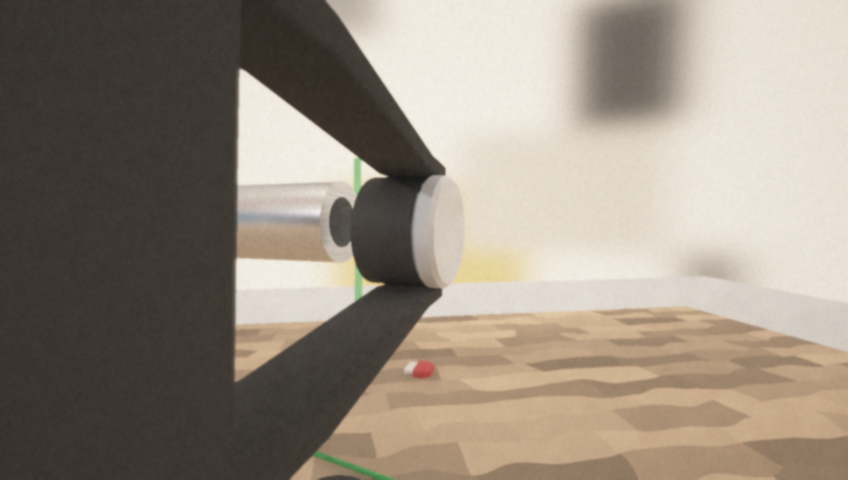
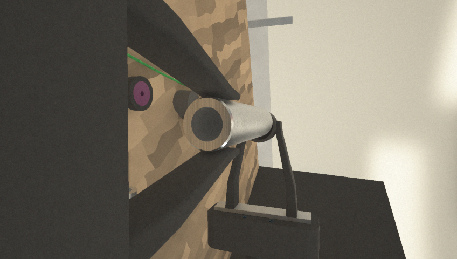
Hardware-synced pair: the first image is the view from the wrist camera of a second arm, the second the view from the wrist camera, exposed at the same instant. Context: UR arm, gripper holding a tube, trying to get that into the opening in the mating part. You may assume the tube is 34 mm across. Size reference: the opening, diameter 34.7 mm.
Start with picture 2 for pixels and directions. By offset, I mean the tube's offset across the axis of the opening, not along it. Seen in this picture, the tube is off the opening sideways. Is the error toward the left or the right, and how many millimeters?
Toward the right, 3.0 mm
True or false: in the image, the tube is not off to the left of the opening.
True
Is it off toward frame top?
Yes
